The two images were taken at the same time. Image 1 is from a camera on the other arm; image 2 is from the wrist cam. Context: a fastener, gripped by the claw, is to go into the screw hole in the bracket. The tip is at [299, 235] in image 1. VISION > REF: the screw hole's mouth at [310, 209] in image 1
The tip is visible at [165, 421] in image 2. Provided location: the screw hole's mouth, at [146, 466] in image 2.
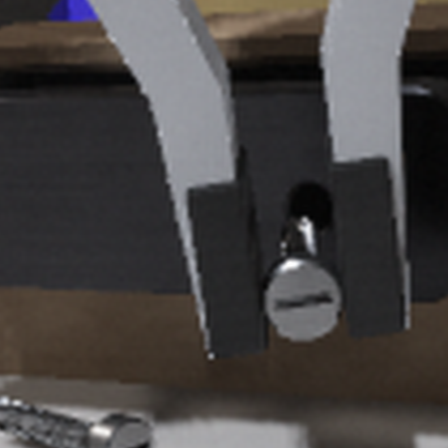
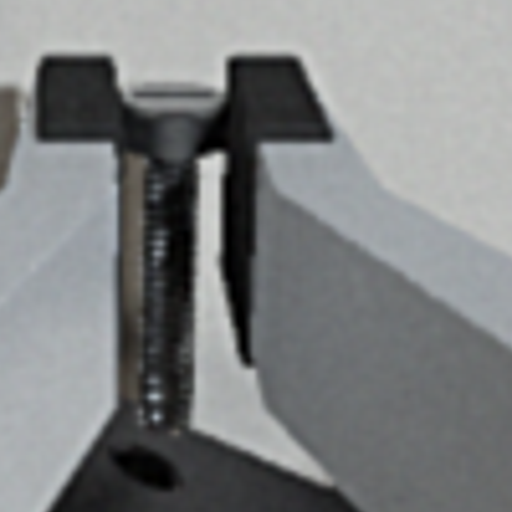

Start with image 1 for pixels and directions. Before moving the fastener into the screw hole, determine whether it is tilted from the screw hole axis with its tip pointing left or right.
Left
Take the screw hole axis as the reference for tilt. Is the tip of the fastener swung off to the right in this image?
No.
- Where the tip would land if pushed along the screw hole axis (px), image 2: [147, 454]
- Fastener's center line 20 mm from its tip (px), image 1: [301, 277]
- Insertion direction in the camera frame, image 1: [0.52, -0.42, 0.74]
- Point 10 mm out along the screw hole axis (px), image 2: [197, 374]
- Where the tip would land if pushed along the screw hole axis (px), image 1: [311, 228]
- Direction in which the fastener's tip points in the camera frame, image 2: [0.00, 0.95, 0.32]
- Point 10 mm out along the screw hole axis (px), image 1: [278, 230]
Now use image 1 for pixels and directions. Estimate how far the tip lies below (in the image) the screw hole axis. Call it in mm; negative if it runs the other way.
2
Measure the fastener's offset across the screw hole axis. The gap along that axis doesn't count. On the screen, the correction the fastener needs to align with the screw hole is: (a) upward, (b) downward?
(a) upward
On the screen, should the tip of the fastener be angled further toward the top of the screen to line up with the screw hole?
Yes
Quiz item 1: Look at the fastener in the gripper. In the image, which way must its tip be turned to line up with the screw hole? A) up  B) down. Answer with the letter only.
A
